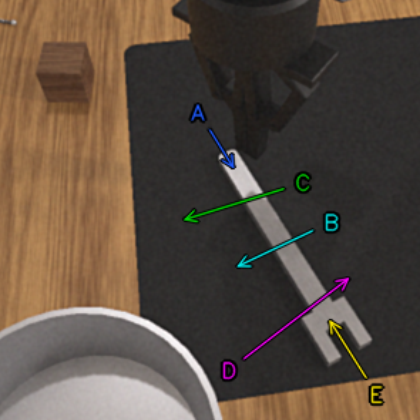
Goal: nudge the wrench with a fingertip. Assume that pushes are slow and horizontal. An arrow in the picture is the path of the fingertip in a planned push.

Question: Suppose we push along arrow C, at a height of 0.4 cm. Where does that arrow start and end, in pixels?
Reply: From (283, 188) to (185, 219)

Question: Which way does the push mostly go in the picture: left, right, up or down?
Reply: left

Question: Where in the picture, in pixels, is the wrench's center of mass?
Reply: (288, 254)

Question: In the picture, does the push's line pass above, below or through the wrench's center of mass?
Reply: Above it

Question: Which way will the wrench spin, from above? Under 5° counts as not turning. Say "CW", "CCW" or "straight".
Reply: CCW
